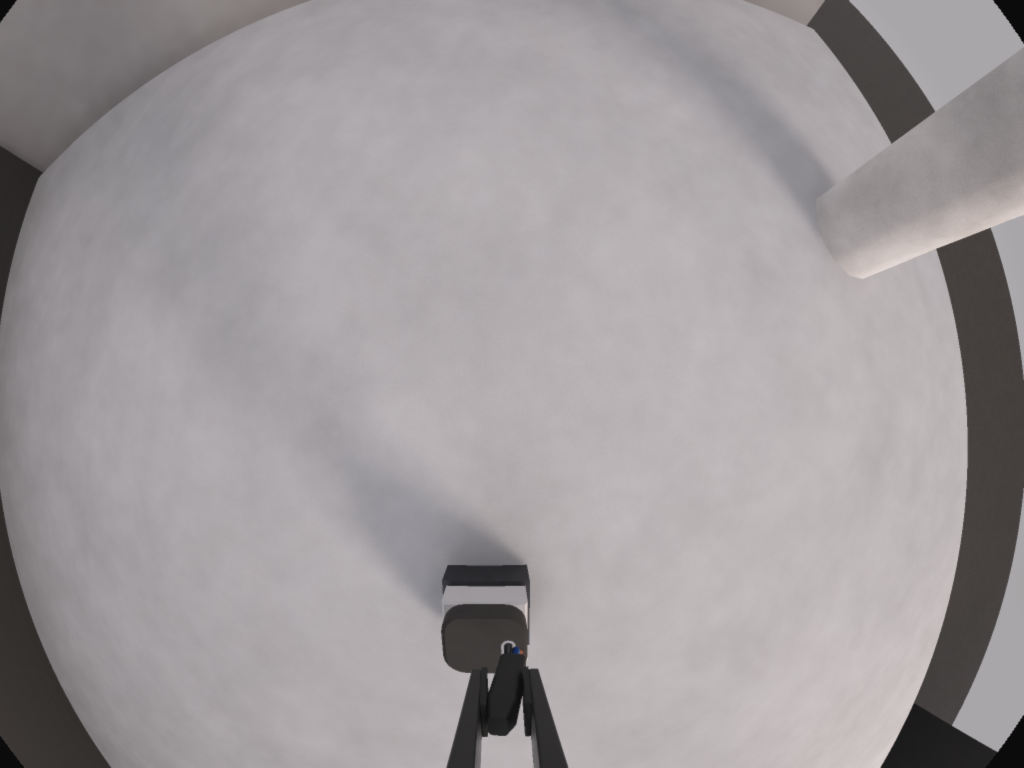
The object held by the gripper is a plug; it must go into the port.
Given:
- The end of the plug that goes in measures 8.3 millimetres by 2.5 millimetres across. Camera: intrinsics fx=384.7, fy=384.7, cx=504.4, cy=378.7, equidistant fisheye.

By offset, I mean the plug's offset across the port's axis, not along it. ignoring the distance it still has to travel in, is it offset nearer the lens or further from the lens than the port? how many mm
nearer the lens, 5.1 mm
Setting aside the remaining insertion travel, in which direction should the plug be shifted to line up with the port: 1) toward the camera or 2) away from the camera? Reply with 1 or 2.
2
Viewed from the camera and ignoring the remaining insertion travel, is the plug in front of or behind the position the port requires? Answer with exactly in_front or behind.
in_front
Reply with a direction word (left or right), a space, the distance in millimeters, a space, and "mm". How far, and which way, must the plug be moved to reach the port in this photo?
left 2.6 mm
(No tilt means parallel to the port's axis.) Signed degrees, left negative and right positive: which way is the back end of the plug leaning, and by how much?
-10°
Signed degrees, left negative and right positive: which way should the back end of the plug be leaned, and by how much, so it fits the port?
+10°
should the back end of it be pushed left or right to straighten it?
right
